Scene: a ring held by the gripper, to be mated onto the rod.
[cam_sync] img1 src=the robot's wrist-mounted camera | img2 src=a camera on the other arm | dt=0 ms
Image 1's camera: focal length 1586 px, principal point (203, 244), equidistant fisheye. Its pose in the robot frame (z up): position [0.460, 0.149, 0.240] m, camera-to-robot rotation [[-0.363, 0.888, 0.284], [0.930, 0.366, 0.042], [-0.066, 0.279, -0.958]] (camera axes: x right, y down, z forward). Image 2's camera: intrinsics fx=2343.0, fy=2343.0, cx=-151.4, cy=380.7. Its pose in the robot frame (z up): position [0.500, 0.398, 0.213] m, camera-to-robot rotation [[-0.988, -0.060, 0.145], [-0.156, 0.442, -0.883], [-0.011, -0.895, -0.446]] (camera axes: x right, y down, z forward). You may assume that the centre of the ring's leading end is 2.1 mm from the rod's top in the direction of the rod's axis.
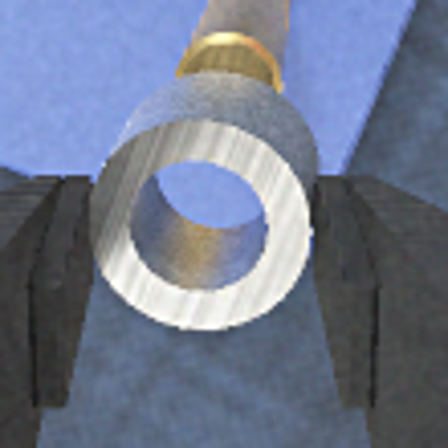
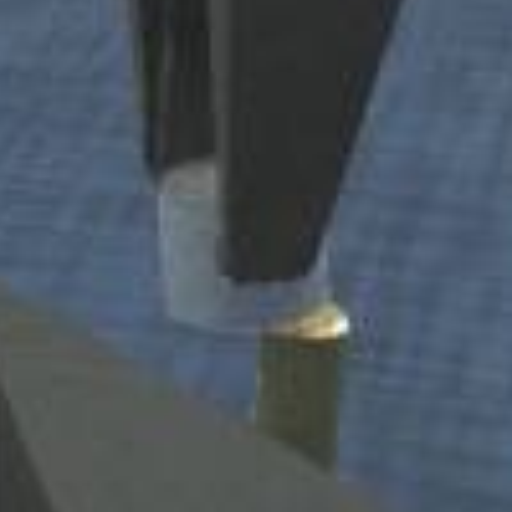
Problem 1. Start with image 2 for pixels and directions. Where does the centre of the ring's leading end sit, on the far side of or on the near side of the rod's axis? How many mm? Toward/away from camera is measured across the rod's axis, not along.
near side, 2 mm

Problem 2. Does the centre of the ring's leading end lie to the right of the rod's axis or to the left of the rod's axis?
left
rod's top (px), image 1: (227, 87)
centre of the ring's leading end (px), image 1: (218, 168)
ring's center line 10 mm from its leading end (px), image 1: (204, 207)
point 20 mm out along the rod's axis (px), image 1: (214, 135)
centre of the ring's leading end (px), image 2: (247, 300)
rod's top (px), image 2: (305, 313)
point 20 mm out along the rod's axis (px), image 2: (319, 148)
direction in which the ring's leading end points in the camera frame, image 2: [0.12, 0.90, 0.41]
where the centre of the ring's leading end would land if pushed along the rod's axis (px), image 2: (245, 317)
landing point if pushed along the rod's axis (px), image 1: (219, 163)

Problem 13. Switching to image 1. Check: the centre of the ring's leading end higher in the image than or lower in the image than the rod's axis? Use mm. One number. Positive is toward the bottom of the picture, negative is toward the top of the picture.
7

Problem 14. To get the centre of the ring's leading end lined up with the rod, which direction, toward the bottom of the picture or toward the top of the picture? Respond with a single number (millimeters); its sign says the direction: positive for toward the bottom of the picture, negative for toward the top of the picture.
-7
